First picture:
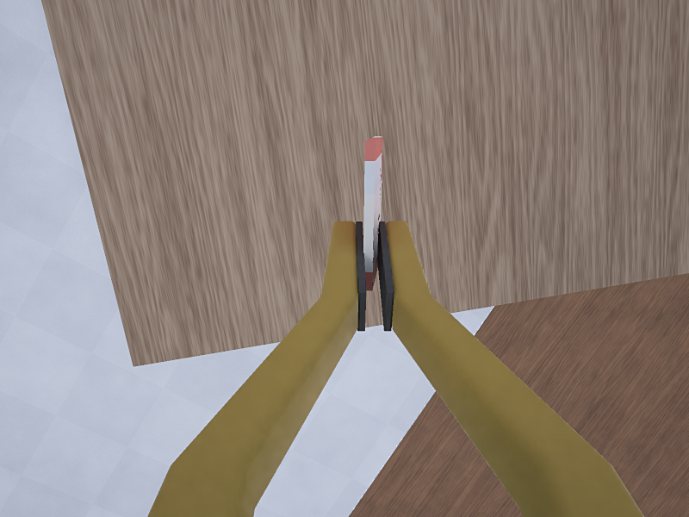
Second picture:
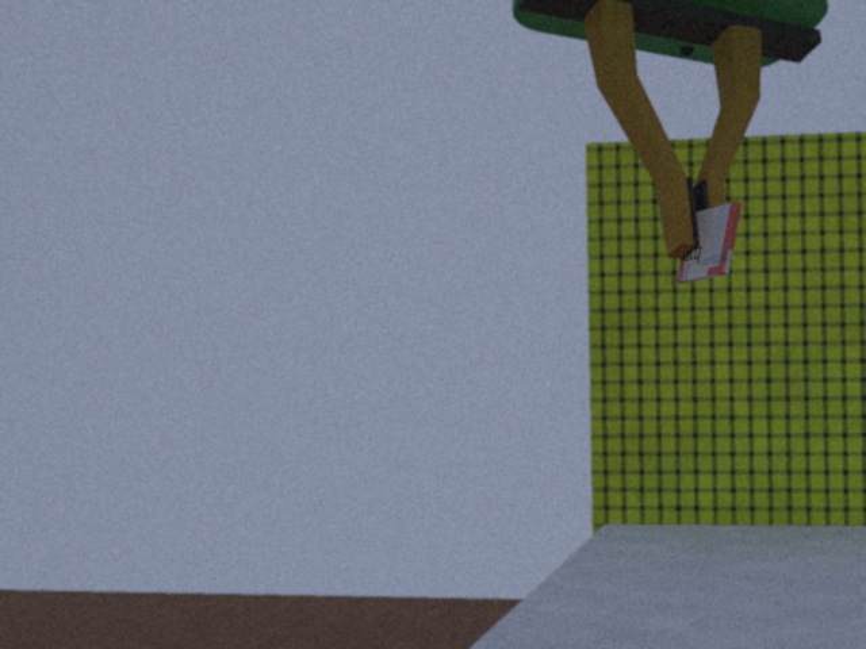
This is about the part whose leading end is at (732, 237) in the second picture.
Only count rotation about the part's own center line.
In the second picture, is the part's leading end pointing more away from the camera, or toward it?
toward
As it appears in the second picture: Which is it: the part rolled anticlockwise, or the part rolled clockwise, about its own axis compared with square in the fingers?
clockwise
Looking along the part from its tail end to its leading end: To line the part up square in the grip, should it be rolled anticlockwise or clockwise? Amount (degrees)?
8° clockwise
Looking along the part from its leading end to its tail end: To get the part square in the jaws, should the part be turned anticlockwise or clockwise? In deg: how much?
8° anticlockwise
